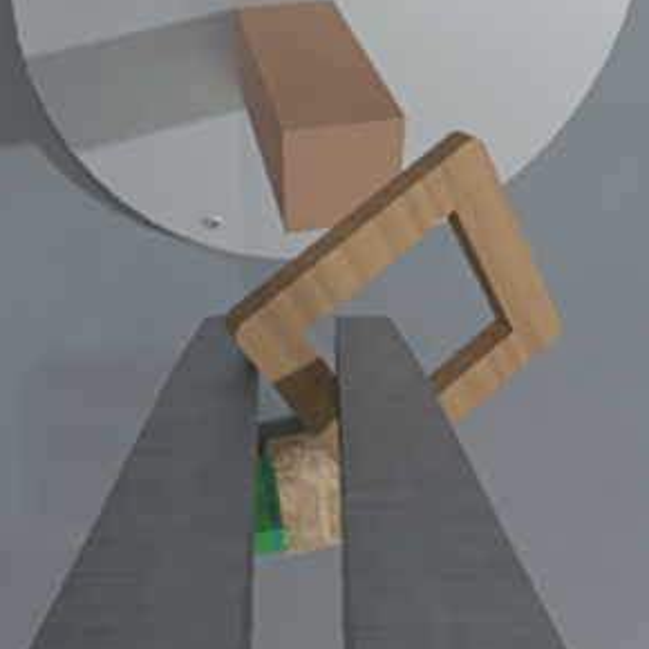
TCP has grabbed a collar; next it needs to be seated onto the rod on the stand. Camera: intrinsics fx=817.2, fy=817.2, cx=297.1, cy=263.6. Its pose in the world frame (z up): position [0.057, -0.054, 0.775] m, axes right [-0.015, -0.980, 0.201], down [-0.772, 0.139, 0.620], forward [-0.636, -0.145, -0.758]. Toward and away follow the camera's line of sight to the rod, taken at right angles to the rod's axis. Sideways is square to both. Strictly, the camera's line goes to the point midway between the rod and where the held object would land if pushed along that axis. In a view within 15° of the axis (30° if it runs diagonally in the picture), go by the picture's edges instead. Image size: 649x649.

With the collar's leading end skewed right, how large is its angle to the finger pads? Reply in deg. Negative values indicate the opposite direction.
-26
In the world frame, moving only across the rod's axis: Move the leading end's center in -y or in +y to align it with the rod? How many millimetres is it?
-y, 1 mm
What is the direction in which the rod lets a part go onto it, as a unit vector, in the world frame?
[0.00, 0.00, -1.00]
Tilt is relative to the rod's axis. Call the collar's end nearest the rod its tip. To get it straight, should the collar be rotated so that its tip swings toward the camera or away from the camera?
Toward the camera
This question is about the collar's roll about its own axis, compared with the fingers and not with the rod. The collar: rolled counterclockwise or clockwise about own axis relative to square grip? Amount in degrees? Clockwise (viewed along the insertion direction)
Counterclockwise, 30 degrees
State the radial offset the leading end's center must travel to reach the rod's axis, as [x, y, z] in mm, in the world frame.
[-0.3, -1.0, 0.0]
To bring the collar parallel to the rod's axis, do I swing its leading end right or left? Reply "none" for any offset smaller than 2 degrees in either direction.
Right
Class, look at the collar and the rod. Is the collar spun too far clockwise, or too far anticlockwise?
anticlockwise
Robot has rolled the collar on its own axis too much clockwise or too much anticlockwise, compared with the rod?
anticlockwise
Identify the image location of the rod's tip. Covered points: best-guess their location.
[343, 177]
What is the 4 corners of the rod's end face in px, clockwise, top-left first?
[282, 132], [406, 117], [398, 218], [286, 234]
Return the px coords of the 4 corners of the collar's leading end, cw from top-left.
[217, 317], [459, 123], [544, 318], [351, 483]
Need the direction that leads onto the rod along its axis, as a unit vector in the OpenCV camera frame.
[-0.20, -0.62, 0.76]
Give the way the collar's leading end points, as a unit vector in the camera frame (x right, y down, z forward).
[-0.44, -0.40, 0.80]
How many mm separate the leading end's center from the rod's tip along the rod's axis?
36 mm
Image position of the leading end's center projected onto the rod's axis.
[407, 319]
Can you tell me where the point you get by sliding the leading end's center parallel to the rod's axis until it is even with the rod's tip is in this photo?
[338, 176]
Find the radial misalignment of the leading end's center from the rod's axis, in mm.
1 mm
